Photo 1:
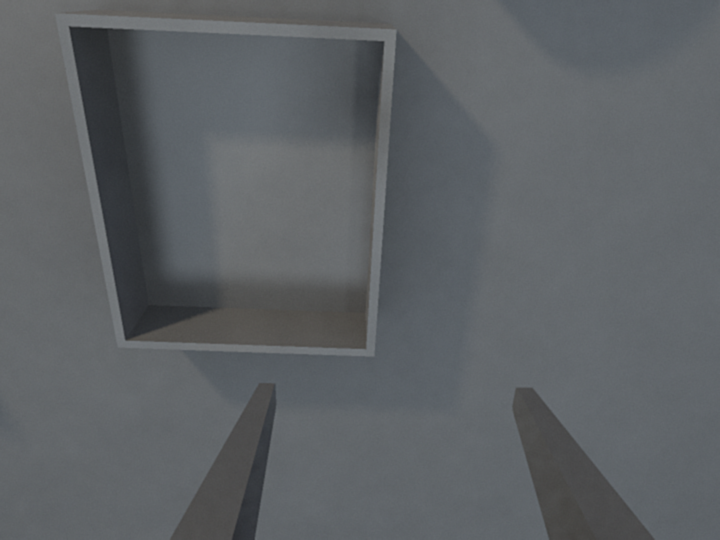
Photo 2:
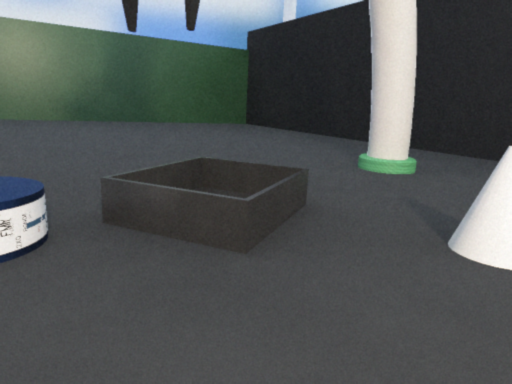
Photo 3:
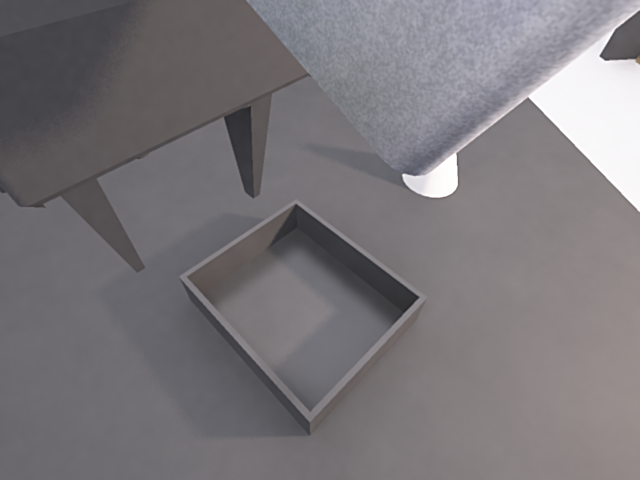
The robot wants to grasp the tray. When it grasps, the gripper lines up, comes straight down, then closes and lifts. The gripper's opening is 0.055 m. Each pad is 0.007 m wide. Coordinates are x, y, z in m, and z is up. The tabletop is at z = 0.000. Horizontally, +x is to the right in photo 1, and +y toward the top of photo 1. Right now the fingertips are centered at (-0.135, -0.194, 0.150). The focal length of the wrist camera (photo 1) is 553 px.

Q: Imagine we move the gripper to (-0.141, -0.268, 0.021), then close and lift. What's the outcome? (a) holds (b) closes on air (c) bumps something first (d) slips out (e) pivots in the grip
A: c
